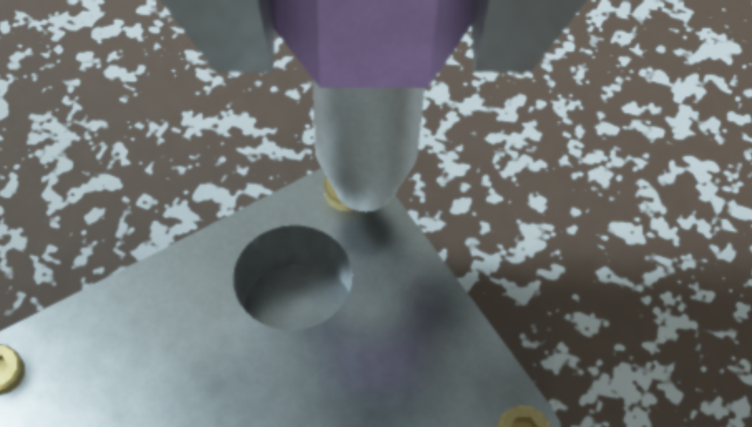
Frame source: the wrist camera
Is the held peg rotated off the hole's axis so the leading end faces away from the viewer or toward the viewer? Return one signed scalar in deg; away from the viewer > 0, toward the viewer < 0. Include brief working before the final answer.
If it were straight, the held peg would be seen about 34° from end-on
It's seen about 39° from end-on
Its top leans 39 - 34 = 5° away from the viewer, so its leading end points toward the viewer
Answer: -5
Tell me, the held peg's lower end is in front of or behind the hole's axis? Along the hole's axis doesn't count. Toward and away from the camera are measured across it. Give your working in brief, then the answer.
Leading end at (365, 187), hole at (292, 276)
Gap along the axis ≈ 5.7 mm
Pushed straight in, it lands at (365, 210)
Its miss has a component of 60.1 px away from the viewer
Scale that way ≈ 6.12 px/mm
Offset = 60.1 / 6.12 = 9.8 mm
Answer: behind
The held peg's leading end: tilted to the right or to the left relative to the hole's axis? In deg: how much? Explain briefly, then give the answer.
Leading end at (365, 187)
30 mm back along its center line: (371, 9)
If it were straight, that would be at (362, 27)
The difference has a component of 10.8 px to the right
At about 9.13 px/mm, that's 10.8 / 9.13 = 1.2 mm
Its top leans asin(1.2 / 30) = 2° that way, so its leading end points to the left
Answer: 2° left
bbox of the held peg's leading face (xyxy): [335, 164, 394, 211]
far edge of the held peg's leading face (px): (362, 164)
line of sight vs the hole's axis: 30°
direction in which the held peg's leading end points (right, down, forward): [-0.03, 0.45, 0.89]
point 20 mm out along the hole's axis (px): (279, 194)
